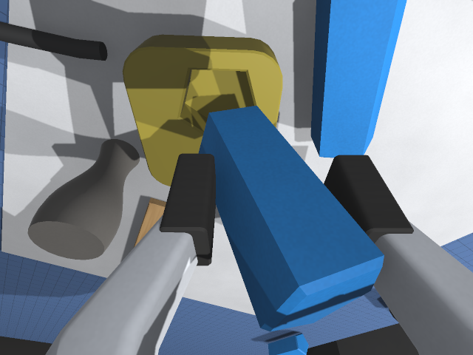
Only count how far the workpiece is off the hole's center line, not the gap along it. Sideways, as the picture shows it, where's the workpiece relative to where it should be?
Too far right
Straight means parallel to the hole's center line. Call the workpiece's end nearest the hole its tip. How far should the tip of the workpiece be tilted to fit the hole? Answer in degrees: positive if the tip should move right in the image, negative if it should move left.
+19°
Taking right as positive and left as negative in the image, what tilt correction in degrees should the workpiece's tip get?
19°
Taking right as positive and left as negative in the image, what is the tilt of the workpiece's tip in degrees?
-19°
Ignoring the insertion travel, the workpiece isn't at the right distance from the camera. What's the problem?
It's too far from the camera.
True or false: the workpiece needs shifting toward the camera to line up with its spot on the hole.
True
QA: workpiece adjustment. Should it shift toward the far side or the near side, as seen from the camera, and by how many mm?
Near side, 5 mm
